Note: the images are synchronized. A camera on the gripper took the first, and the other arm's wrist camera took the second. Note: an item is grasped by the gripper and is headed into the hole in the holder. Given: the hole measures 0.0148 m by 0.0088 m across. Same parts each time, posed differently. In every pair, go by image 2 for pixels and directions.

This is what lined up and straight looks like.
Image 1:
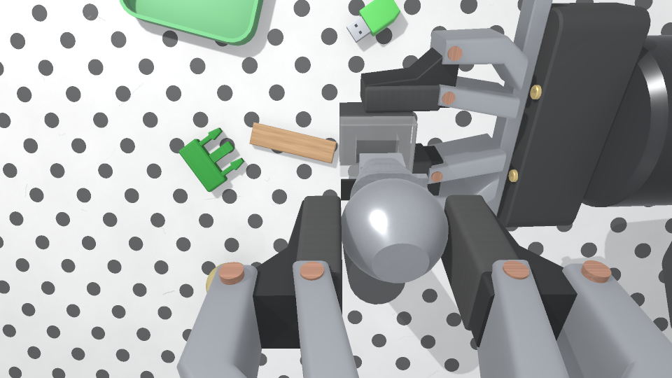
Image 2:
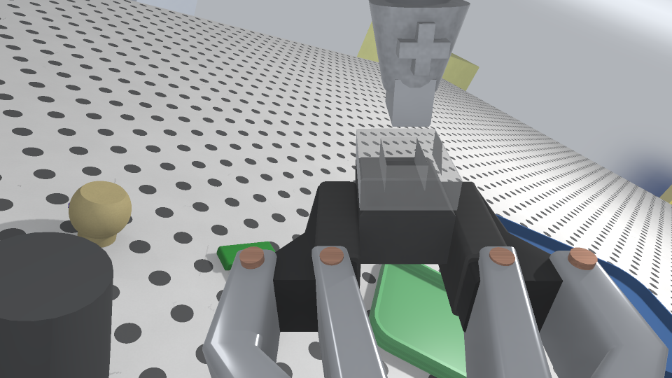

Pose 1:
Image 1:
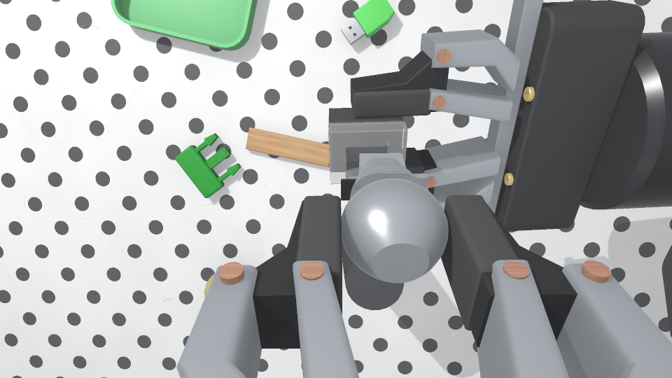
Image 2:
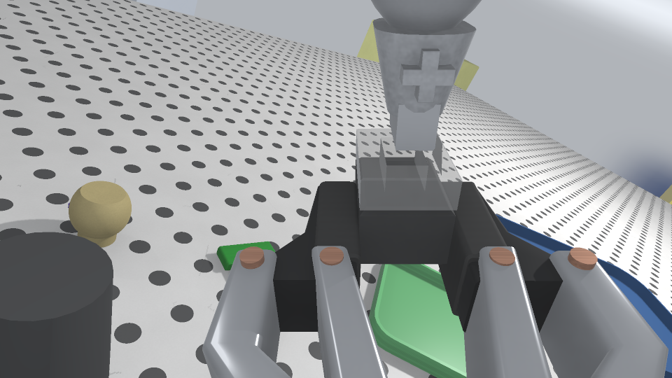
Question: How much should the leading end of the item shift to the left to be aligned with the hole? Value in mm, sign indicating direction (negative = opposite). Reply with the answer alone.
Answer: 1
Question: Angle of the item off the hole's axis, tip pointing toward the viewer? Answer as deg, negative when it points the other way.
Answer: 0
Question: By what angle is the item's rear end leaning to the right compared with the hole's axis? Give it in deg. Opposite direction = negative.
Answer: 0
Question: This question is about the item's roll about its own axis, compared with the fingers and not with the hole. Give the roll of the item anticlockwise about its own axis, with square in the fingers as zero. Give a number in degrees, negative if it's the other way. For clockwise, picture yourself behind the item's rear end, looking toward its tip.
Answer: 0
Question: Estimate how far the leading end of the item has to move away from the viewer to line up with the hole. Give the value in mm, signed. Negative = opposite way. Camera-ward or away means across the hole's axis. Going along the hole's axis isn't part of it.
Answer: 4
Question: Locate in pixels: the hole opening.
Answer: (402, 150)
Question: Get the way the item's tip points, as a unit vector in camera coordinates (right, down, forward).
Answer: [0.01, 0.85, 0.52]

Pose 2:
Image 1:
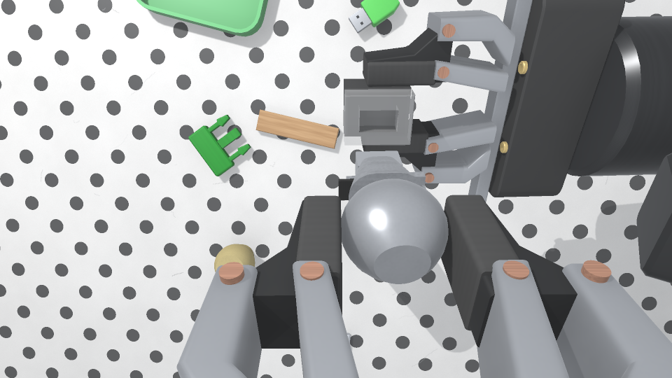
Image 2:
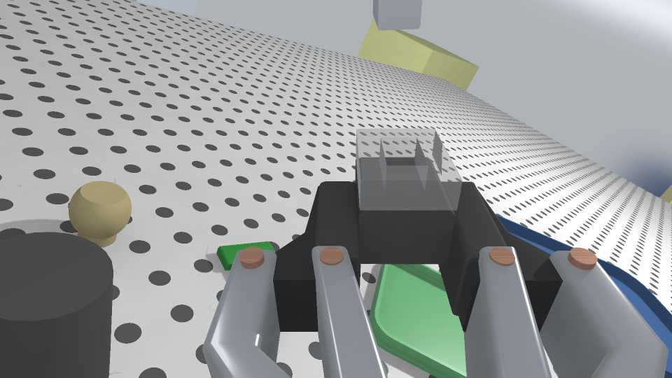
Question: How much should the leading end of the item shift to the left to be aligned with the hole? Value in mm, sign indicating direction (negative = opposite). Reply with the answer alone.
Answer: -4
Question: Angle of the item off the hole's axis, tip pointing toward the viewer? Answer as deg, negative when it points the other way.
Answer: -2
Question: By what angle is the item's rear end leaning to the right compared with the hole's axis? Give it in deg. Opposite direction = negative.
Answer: -2
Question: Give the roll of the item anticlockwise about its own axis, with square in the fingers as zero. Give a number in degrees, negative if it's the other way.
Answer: 0
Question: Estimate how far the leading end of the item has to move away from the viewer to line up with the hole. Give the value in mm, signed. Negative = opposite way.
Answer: -3
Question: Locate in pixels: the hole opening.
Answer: (402, 150)
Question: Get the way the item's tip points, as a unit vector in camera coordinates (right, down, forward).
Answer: [0.04, 0.83, 0.55]

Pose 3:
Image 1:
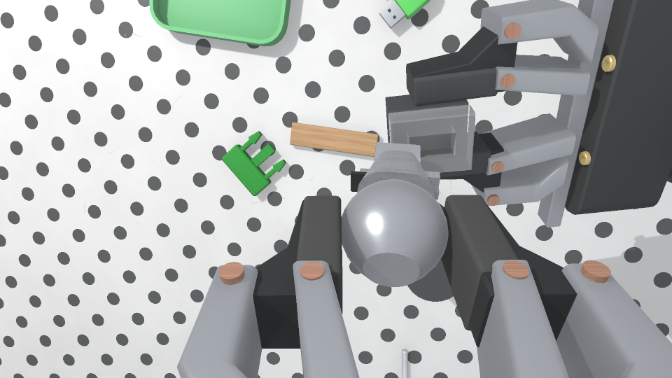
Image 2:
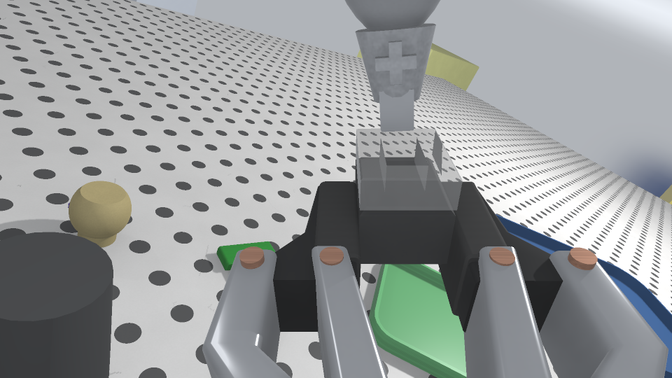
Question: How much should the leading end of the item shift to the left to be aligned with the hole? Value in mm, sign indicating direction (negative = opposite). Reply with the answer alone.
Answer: -2
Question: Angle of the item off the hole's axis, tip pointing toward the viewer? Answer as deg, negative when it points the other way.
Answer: 6
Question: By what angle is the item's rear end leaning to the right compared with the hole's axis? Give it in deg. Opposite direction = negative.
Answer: -6
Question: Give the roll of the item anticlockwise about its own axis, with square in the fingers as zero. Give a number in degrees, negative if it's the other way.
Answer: 1
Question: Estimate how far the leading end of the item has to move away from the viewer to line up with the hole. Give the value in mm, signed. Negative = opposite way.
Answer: -11
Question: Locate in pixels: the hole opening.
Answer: (402, 150)
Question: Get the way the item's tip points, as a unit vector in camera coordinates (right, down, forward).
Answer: [0.09, 0.91, 0.41]

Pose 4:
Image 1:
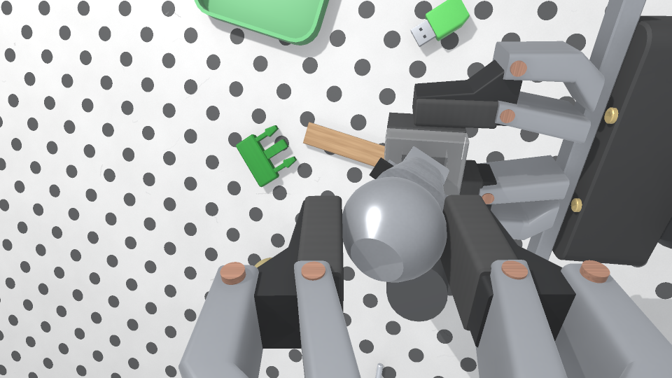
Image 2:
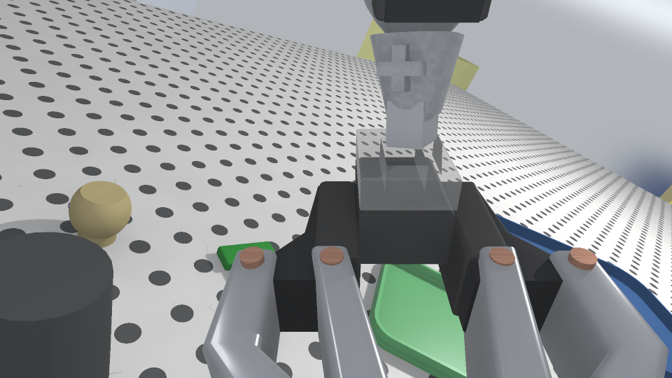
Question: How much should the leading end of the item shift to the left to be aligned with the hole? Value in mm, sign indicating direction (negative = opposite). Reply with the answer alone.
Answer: 2
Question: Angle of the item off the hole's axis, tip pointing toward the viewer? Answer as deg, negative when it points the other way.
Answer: 14
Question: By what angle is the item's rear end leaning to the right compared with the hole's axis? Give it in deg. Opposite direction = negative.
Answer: -3
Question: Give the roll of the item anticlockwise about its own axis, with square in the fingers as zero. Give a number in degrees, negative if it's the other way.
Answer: -26
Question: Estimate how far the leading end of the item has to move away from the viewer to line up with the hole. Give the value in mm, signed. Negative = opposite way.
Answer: 0
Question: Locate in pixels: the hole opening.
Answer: (402, 150)
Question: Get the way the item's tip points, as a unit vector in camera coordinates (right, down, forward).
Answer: [0.01, 0.96, 0.30]
